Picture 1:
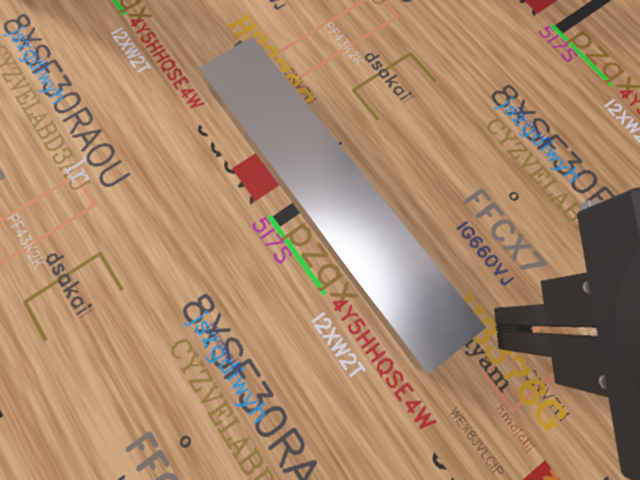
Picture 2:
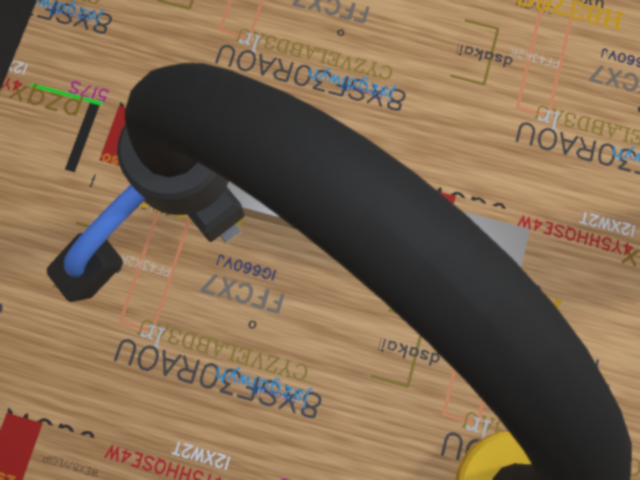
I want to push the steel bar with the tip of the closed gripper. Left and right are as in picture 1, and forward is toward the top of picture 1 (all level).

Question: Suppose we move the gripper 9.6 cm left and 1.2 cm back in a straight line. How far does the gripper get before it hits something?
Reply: About 1.2 cm
